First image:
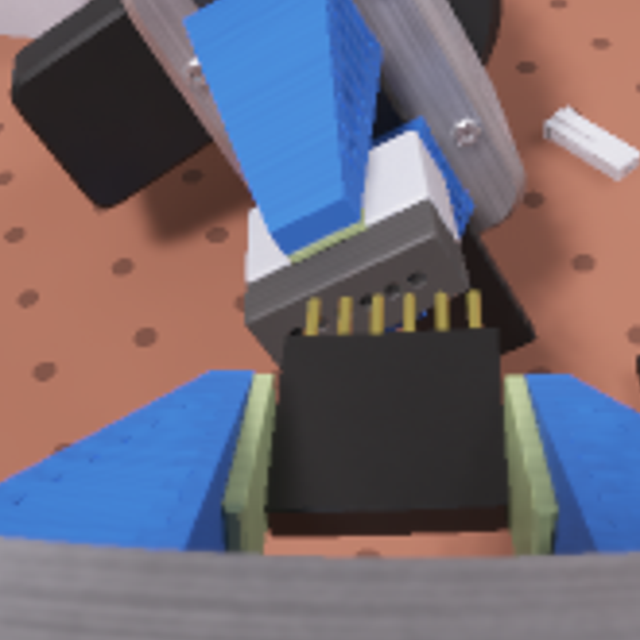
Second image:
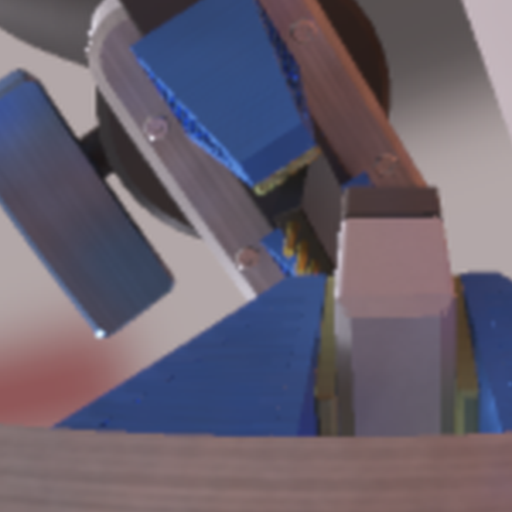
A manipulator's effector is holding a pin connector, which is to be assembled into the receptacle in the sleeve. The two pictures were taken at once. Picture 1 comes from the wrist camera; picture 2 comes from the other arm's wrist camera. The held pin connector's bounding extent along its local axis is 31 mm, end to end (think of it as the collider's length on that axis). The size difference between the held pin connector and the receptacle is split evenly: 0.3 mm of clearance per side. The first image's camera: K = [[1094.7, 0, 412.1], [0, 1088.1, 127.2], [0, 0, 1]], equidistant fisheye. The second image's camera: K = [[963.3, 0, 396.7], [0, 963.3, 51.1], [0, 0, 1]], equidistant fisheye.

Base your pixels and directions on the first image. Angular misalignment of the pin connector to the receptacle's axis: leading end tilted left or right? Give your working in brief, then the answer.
Leading end at [393, 299]
30 mm back along its center line: [387, 518]
If it were straight, that would be at [422, 501]
The difference has a component of 37.0 px left
At about 11.23 px/mm, that's 37.0 / 11.23 = 3.3 mm
Its back end leans asin(3.3 / 30) = 6° that way, so its leading end points right
Final answer: Right
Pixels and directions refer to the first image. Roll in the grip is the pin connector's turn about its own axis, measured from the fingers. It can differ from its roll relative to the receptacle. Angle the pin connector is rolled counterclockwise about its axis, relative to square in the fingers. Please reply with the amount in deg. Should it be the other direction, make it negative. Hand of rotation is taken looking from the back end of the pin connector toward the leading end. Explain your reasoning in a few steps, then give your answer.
Across its leading end, its midline runs from [310, 302] to [477, 294]
Square in the fingers, that would run from [309, 296] to [477, 300]
So it's rolled about 5° counterclockwise
Final answer: 5
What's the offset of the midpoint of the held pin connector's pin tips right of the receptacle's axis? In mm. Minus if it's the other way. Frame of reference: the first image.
4.5
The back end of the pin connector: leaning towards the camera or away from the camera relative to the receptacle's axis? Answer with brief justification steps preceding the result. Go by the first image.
Leading end at [393, 299]
30 mm back along its center line: [387, 518]
If it were straight, that would be at [422, 501]
The difference has a component of 15.2 px away from the camera
At about 7.18 px/mm, that's 15.2 / 7.18 = 2.1 mm
Its back end leans asin(2.1 / 30) = 4° that way, so its leading end points towards the camera
Final answer: Away
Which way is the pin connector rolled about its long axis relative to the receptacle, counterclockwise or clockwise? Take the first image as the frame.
Clockwise
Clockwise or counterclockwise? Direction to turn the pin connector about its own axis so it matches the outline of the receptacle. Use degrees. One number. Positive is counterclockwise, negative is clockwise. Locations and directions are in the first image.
23
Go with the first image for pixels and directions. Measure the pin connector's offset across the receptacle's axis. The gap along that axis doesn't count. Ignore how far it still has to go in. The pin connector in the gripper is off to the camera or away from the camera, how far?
To the camera, 13.3 mm.
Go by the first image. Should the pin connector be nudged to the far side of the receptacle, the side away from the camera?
Yes
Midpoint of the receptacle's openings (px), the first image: [356, 307]
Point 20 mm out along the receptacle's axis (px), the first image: [367, 414]
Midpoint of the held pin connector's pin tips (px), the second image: [316, 301]
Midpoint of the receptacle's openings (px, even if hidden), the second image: [393, 294]
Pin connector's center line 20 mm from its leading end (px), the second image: [326, 227]
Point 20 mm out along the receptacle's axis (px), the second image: [391, 228]
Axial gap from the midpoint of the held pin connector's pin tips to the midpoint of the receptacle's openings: 16.1 mm
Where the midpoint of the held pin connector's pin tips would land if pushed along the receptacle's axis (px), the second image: [309, 362]
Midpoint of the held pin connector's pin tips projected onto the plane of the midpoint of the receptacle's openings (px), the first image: [382, 219]
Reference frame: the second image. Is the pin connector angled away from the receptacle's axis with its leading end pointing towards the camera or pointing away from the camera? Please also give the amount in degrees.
7 degrees away
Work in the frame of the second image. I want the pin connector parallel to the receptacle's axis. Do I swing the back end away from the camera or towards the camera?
Away
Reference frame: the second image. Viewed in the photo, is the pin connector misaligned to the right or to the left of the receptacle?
Left
